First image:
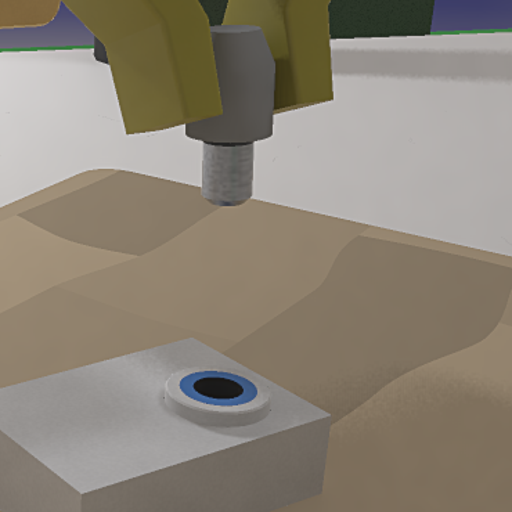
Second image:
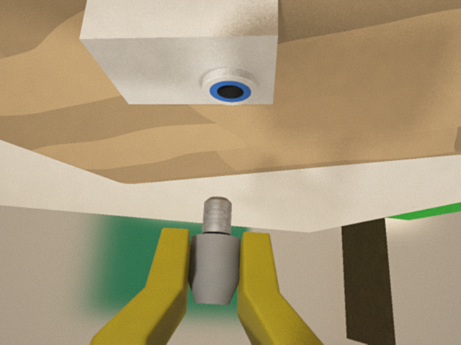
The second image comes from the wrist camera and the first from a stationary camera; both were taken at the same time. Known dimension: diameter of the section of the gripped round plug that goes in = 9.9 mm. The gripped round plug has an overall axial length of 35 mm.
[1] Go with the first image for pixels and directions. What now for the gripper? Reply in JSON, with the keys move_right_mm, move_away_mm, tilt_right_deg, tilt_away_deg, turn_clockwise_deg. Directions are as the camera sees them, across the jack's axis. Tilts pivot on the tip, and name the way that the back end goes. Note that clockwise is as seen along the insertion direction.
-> {"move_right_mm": 1.6, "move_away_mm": 1.7, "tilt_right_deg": 3, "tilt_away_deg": -4, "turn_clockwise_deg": 0}
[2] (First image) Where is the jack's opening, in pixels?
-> (218, 388)
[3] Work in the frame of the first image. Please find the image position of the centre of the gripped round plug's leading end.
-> (226, 201)
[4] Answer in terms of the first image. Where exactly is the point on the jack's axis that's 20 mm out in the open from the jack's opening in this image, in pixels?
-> (225, 302)
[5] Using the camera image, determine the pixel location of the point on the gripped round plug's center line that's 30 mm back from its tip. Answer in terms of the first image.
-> (231, 53)
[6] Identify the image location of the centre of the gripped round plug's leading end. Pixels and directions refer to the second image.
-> (218, 199)
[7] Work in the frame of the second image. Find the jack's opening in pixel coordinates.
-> (230, 92)
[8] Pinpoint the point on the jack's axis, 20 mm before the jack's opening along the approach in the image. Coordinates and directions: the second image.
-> (227, 139)
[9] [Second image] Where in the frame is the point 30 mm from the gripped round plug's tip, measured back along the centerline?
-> (213, 288)
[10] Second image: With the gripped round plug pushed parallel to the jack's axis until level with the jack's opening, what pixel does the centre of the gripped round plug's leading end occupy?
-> (224, 92)
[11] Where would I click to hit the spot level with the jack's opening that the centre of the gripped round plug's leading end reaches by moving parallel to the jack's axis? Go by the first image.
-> (209, 390)
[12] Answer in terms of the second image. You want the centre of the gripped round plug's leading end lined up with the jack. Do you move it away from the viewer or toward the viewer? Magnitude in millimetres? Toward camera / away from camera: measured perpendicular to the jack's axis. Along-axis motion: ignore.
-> Toward, 0.4 mm
